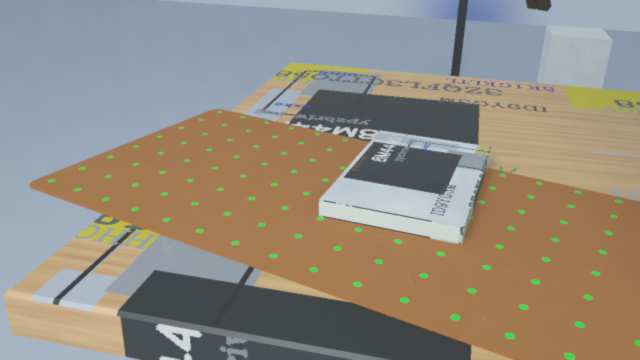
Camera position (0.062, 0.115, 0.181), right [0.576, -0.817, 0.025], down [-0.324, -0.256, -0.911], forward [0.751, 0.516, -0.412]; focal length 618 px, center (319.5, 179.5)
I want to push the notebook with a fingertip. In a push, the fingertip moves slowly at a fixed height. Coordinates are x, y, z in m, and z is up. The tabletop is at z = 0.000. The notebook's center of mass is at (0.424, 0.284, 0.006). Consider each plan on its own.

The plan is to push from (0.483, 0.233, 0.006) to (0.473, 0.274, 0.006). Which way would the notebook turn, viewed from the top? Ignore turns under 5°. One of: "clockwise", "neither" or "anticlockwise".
anticlockwise

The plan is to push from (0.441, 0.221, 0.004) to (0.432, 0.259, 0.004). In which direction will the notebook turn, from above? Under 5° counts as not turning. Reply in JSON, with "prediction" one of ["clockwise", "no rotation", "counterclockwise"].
{"prediction": "no rotation"}
